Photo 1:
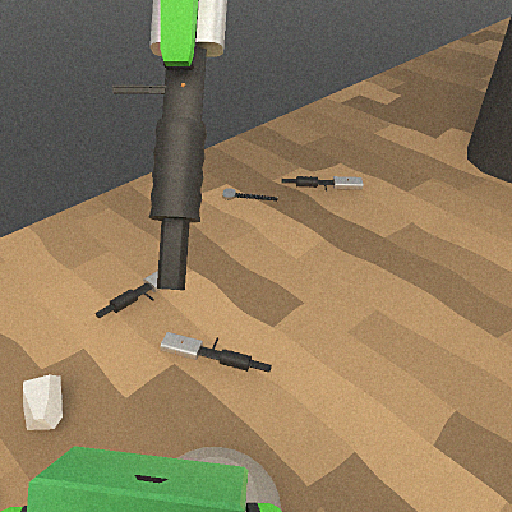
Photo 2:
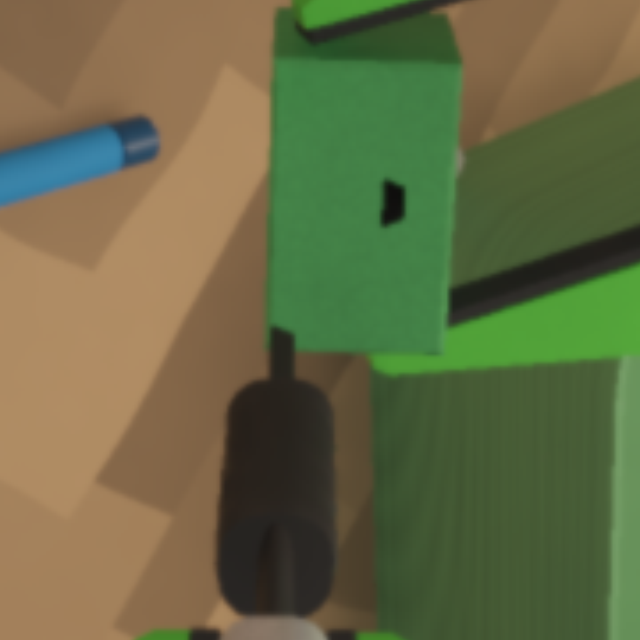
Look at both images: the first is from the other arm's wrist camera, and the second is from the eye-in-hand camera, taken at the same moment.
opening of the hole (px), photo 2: x=393, y=203
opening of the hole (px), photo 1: x=150, y=479
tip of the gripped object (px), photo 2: x=282, y=351
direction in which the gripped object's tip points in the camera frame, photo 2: [-0.02, -0.30, 0.95]
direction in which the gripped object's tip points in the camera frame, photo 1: [-0.07, 1.00, -0.01]
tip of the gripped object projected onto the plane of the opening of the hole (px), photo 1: x=158, y=458
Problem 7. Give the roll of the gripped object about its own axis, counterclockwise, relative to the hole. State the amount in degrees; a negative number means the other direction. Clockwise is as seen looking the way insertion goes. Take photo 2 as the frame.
0
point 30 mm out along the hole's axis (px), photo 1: x=166, y=253
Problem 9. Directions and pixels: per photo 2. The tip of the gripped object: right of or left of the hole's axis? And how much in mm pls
9 mm left
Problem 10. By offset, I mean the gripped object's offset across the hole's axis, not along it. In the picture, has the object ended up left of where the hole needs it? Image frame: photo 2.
Yes
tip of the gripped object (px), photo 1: x=169, y=289
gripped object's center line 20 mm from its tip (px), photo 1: x=179, y=155
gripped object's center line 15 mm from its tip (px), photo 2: x=278, y=470
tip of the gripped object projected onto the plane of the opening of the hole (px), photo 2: x=286, y=208
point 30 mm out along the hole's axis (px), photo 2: x=416, y=379
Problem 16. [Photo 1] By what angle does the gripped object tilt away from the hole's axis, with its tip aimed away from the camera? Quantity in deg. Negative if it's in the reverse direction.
0
